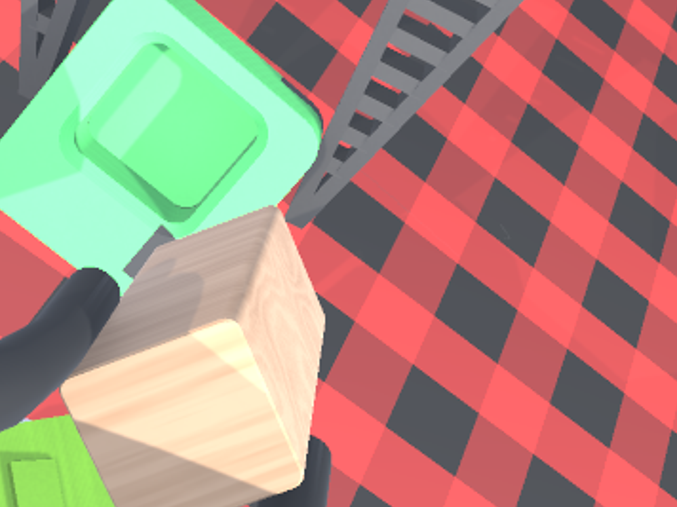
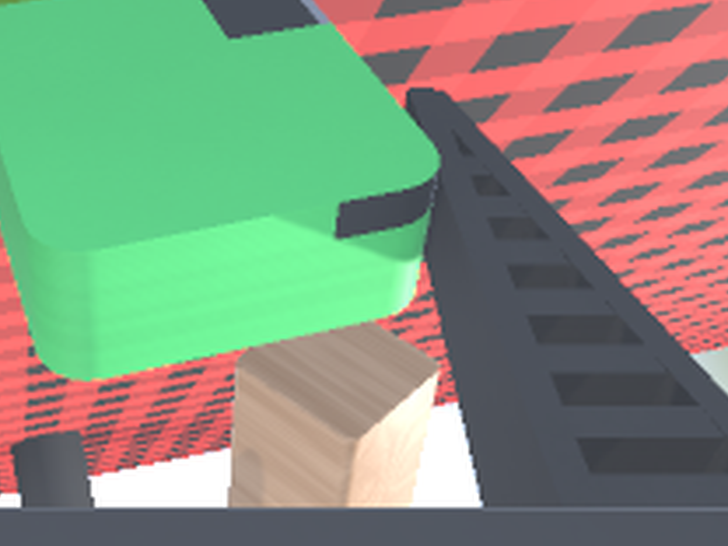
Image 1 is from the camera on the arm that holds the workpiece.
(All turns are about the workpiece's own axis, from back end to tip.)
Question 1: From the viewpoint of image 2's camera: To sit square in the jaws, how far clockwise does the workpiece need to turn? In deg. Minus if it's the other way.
28

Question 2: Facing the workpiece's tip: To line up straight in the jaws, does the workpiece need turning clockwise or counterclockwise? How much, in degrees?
clockwise, 28 degrees

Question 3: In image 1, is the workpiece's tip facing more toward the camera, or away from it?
away

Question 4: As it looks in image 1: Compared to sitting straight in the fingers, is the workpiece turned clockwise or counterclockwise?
clockwise
